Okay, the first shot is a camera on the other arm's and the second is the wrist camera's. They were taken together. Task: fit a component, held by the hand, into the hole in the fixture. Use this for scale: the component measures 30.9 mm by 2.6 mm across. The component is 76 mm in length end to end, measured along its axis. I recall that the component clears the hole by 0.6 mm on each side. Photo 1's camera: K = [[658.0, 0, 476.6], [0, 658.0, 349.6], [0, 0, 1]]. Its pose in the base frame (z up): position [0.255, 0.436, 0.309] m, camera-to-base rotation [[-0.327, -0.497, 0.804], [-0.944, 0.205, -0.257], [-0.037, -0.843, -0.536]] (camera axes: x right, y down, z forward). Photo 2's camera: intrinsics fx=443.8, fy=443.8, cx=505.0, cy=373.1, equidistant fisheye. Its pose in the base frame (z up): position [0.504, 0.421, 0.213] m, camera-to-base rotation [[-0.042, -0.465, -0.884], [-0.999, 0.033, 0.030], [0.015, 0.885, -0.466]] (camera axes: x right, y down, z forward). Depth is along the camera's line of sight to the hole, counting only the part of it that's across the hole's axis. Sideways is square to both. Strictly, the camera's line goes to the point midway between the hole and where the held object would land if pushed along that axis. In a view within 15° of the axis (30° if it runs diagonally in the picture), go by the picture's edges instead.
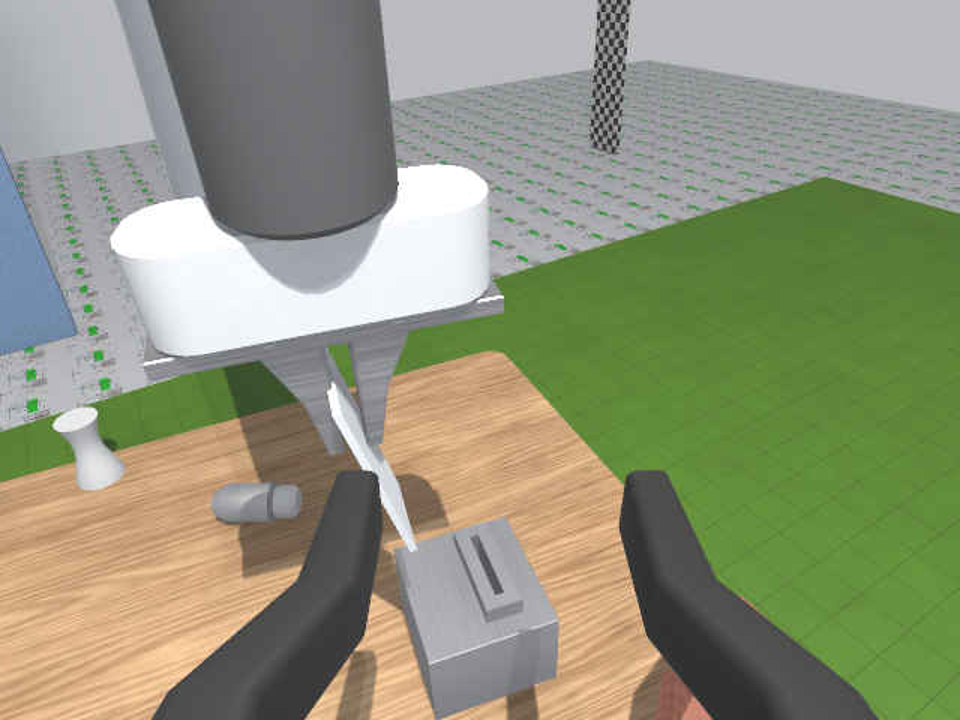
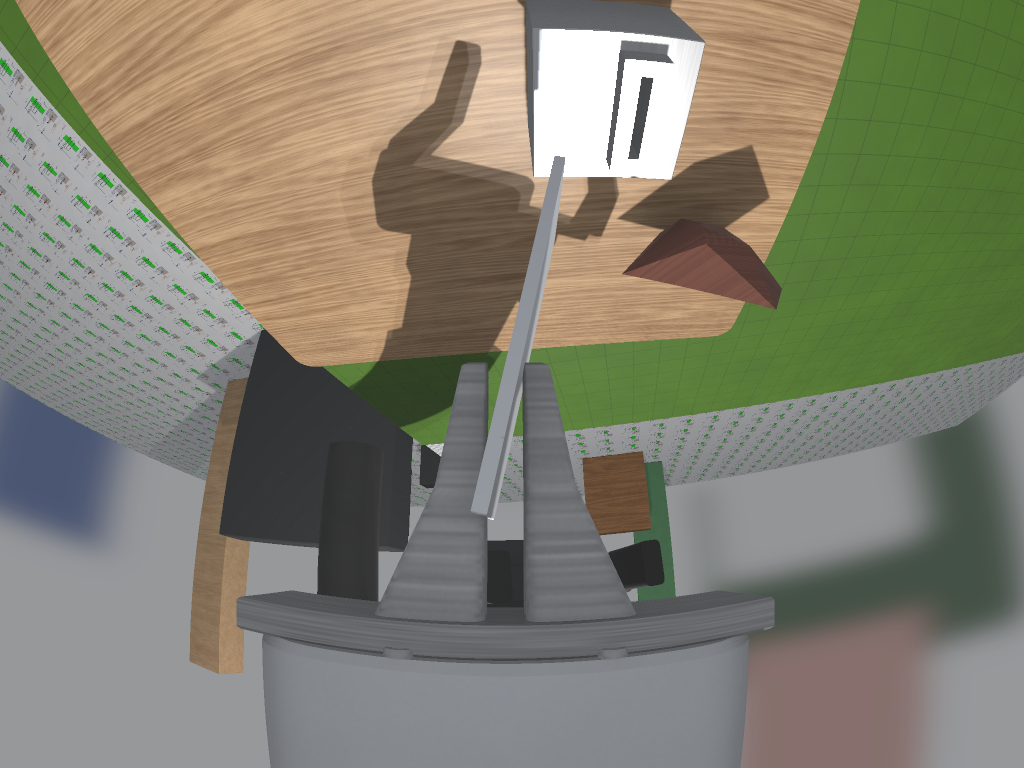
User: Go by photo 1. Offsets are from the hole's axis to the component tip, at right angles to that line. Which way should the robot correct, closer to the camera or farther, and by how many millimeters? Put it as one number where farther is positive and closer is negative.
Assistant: +8.4 mm
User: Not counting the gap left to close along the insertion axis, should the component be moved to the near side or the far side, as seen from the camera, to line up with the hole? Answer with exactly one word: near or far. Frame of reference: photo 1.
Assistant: far
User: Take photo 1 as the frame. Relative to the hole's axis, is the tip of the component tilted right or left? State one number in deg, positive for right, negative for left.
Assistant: 12
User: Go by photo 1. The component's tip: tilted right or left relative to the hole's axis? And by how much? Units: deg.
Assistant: Right, 12 degrees
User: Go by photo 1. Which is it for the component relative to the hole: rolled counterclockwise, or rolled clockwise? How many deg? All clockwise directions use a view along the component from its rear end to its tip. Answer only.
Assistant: Clockwise, 3 degrees
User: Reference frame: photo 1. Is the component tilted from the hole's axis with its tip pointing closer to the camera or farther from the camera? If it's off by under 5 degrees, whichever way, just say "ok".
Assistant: Farther
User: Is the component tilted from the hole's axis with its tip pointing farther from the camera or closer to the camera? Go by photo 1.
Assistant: Farther
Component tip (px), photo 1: [404, 516]
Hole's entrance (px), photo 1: [486, 563]
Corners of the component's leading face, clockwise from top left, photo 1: [392, 486], [398, 484], [417, 549], [410, 552]
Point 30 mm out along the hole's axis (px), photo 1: [483, 512]
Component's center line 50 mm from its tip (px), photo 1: [359, 434]
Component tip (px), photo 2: [555, 200]
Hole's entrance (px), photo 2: [640, 120]
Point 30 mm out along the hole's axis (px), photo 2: [664, 173]
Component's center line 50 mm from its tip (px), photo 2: [514, 385]
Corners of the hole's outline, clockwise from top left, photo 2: [641, 76], [653, 77], [638, 159], [627, 158]
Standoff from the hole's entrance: 41.1 mm
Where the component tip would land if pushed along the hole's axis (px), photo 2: [542, 121]
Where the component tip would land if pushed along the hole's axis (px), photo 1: [414, 588]
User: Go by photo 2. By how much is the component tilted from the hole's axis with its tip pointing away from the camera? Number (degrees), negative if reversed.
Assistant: -2
